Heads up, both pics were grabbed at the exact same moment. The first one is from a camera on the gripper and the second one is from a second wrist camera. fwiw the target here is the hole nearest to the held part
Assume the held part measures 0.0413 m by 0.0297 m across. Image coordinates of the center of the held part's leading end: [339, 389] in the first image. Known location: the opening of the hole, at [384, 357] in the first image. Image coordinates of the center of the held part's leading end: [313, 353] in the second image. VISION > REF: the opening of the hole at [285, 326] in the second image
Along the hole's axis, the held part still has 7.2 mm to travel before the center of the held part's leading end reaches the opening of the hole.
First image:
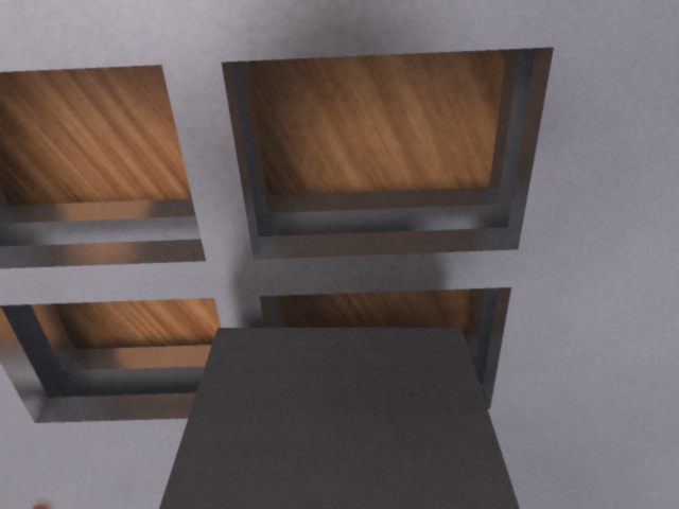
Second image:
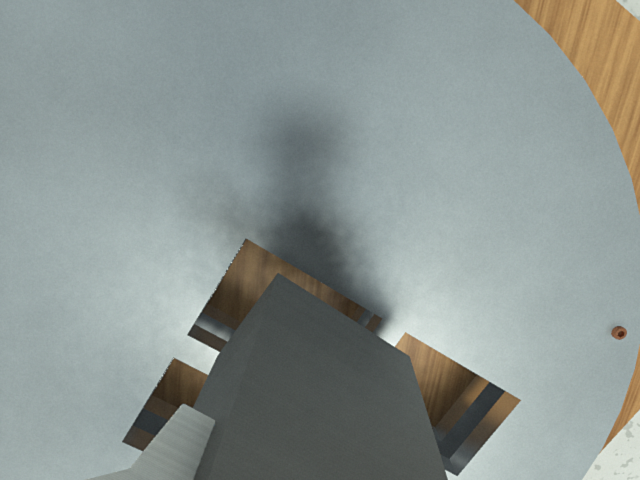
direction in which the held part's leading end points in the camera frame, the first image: [0.00, -0.48, 0.88]
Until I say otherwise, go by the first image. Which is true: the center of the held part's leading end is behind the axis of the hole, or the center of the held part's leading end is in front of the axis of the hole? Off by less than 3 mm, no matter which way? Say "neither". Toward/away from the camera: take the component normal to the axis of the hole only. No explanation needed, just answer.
neither
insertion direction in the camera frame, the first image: [0.00, -0.58, 0.81]
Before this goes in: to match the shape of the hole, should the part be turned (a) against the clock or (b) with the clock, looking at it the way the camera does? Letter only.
a
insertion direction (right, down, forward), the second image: [-0.05, -0.23, 0.97]
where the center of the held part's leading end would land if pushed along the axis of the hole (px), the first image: [339, 360]
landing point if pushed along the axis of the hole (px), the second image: [312, 339]
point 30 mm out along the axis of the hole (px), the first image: [398, 504]
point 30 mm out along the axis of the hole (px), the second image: [276, 394]
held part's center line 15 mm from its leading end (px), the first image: [339, 454]
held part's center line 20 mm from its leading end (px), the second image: [308, 410]
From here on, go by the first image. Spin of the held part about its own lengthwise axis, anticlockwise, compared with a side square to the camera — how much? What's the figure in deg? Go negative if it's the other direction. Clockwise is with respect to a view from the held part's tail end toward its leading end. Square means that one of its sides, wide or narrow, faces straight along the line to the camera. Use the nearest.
0
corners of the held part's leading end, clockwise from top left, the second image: [279, 276], [402, 354], [342, 419], [224, 352]
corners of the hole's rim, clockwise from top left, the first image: [259, 296], [511, 287], [490, 409], [279, 415]
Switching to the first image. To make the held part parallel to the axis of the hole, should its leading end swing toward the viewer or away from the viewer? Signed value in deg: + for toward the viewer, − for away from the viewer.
7
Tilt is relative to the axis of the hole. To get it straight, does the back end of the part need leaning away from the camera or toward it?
Away from the camera
